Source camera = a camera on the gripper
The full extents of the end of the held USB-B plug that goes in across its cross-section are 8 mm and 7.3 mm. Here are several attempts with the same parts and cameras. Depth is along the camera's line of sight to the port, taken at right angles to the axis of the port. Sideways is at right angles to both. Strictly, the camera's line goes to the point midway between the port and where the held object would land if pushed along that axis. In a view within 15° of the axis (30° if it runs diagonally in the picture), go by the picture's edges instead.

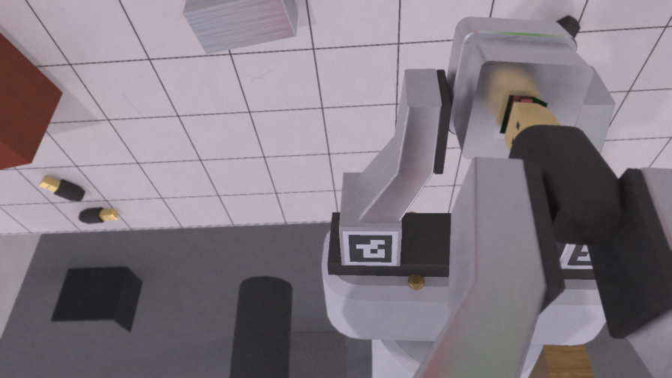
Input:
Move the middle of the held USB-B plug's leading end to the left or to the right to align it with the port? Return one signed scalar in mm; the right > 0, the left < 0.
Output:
0.0
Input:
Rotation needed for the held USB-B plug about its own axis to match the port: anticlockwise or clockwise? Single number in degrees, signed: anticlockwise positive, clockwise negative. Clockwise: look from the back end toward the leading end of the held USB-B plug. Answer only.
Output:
0
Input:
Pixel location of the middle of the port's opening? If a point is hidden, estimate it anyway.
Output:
(523, 115)
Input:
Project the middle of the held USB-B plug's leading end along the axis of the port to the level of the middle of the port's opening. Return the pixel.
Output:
(524, 115)
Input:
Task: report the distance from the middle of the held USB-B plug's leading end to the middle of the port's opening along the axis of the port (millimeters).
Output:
2.4 mm

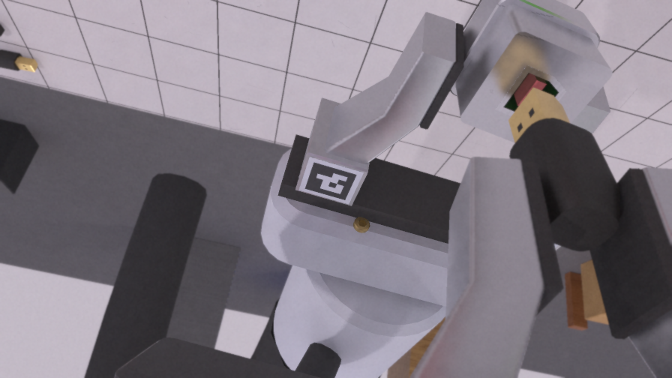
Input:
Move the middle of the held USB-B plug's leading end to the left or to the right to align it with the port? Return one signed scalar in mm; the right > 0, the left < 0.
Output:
0.1
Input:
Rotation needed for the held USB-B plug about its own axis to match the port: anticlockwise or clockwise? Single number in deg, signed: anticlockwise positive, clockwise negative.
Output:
0
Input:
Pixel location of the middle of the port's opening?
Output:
(532, 97)
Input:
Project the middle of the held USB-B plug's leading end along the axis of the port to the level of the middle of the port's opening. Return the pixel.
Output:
(531, 96)
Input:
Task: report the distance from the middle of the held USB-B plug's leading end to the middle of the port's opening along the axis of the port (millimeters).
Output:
4.9 mm

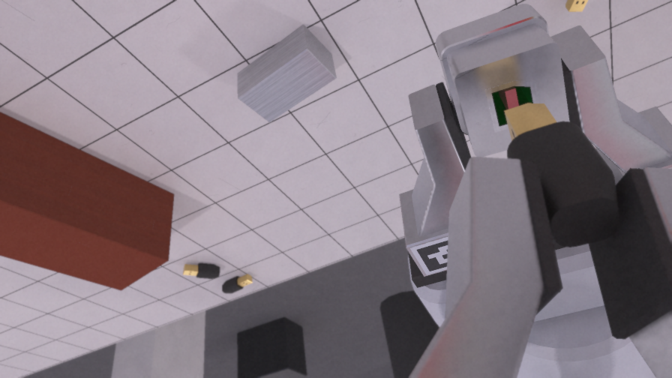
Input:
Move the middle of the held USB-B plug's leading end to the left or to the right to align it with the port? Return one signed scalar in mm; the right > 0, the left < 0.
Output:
-0.7
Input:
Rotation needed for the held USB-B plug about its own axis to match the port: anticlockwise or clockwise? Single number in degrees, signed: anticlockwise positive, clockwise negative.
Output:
-1
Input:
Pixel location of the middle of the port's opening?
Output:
(513, 104)
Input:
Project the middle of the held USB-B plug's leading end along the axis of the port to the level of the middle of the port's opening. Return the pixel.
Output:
(514, 98)
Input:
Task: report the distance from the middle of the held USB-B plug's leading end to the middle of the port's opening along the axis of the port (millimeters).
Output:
10.5 mm

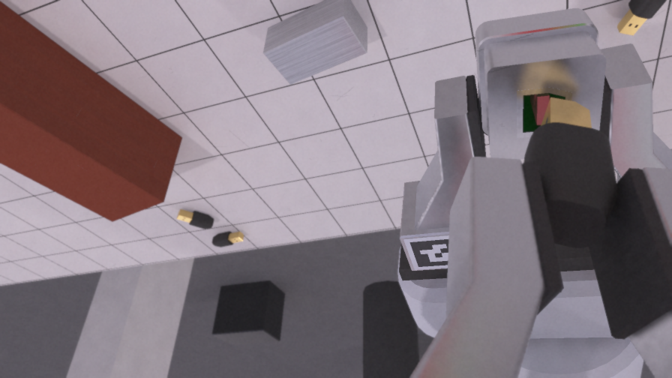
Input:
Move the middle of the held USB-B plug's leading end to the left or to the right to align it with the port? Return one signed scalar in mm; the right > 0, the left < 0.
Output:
-3.1
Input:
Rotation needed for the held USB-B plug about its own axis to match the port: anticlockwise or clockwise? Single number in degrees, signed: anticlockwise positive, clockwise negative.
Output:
14
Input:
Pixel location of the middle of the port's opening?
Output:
(543, 112)
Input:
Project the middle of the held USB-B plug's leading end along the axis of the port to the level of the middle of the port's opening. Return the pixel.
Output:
(560, 108)
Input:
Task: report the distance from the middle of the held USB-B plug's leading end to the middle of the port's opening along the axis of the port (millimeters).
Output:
4.1 mm

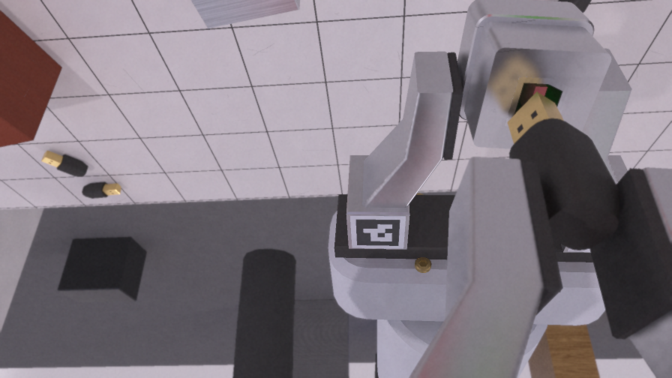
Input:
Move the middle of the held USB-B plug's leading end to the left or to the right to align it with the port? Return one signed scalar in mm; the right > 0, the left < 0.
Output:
1.3
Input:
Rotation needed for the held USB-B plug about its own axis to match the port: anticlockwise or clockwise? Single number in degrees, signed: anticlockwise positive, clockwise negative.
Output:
28
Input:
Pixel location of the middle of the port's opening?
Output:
(537, 103)
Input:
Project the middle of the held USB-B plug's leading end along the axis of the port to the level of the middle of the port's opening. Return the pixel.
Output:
(533, 110)
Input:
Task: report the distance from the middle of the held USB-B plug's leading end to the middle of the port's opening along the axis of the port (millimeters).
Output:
2.1 mm

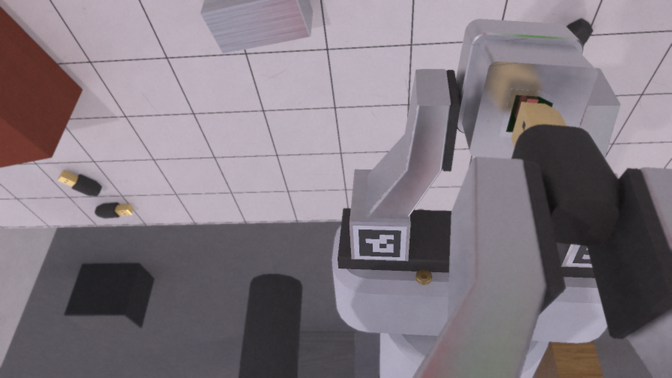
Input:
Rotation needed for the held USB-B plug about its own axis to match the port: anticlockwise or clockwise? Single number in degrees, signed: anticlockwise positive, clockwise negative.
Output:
0
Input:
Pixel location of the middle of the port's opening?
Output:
(529, 115)
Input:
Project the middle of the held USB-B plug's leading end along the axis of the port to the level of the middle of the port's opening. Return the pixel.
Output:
(527, 108)
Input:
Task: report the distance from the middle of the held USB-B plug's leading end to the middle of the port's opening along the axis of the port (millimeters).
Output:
5.8 mm

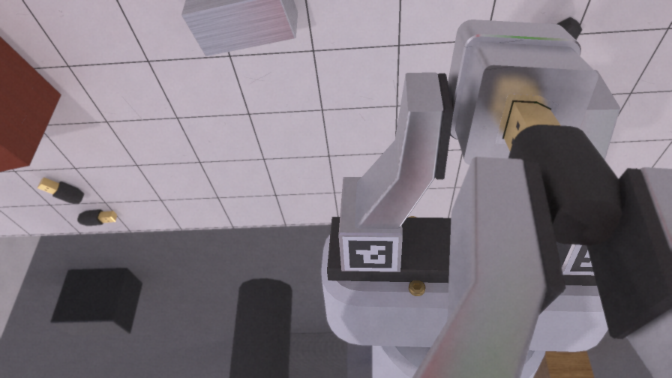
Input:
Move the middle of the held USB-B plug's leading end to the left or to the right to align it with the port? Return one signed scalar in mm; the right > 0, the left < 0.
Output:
0.0
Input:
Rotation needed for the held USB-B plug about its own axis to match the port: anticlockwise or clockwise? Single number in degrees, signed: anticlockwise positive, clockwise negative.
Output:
0
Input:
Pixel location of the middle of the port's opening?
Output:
(527, 121)
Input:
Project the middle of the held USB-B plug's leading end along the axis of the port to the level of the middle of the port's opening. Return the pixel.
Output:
(527, 121)
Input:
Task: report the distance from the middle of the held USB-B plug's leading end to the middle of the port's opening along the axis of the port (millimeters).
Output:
0.2 mm

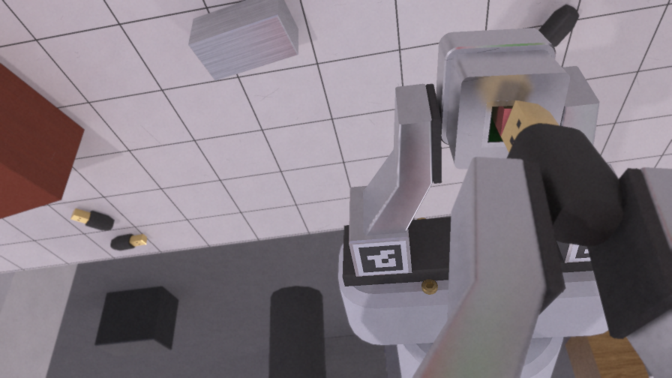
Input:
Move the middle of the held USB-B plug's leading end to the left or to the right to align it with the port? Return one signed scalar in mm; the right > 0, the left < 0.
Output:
-3.1
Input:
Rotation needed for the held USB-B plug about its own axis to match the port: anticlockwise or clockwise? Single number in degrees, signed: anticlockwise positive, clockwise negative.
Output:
13
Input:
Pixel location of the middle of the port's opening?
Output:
(508, 124)
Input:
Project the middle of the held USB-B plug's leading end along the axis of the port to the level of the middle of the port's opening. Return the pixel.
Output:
(518, 109)
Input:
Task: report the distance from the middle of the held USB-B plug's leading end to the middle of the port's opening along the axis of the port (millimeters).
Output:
5.4 mm
